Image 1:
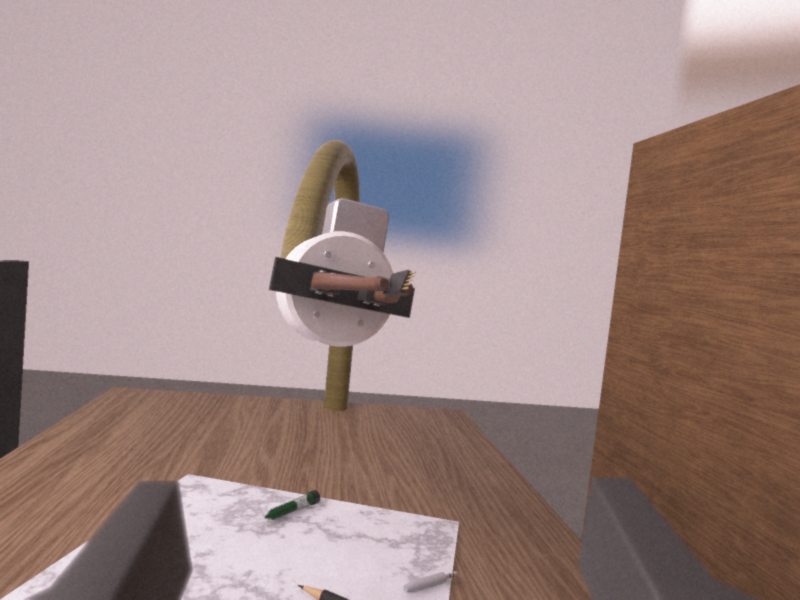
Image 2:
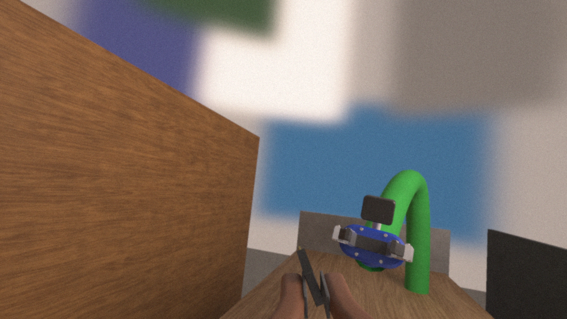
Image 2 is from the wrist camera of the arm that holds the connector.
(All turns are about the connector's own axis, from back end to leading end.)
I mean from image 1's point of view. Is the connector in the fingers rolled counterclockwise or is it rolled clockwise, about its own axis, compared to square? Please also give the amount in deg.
19° clockwise

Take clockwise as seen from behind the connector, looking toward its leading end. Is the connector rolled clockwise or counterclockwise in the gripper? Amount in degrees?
19° counterclockwise

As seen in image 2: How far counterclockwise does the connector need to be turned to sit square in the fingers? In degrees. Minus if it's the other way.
-19
